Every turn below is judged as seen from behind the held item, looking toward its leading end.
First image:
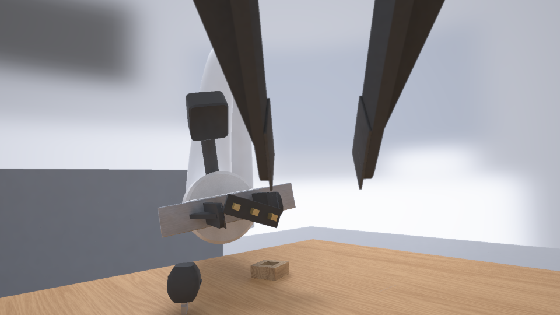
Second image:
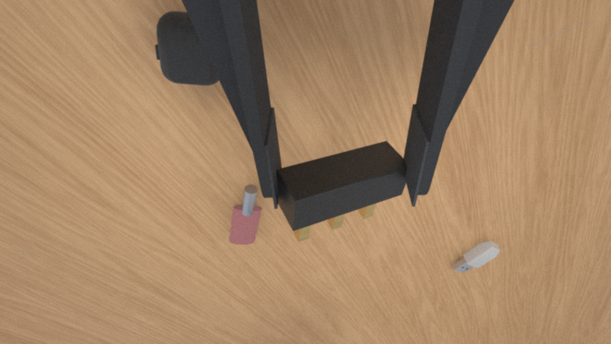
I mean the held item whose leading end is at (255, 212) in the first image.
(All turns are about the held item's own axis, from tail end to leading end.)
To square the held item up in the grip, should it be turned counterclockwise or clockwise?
Clockwise
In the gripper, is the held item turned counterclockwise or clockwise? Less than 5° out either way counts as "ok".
Counterclockwise
